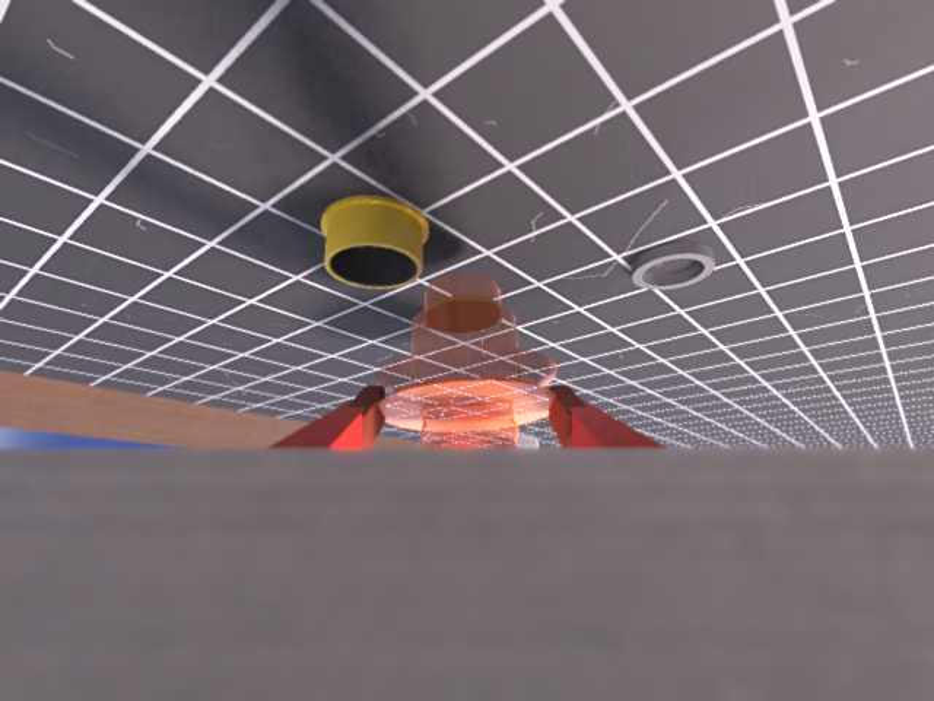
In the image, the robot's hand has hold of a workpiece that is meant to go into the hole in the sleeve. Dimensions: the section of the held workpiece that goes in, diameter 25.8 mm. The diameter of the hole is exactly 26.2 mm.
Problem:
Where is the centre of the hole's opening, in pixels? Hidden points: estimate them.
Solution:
[373, 267]

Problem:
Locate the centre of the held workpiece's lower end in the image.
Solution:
[462, 291]

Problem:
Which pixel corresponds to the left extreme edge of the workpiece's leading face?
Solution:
[426, 291]

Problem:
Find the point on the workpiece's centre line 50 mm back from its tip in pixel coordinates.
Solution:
[469, 435]

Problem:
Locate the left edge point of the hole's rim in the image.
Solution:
[332, 266]

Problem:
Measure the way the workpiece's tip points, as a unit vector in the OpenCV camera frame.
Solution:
[-0.05, -0.93, 0.37]

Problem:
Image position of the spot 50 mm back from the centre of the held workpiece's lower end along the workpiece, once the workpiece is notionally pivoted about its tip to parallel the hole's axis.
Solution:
[464, 437]

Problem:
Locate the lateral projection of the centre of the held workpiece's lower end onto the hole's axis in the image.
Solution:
[373, 272]

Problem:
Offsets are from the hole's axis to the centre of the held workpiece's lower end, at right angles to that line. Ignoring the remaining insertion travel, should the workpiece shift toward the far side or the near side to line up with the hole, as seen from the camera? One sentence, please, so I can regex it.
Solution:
It should shift toward the near side.

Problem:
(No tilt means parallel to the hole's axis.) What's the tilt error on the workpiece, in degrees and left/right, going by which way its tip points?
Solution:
1.6° left

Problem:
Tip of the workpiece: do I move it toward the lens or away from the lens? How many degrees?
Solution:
Toward the lens, 2.6°

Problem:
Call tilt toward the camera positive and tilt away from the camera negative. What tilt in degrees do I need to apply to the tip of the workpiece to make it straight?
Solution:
+2.6°
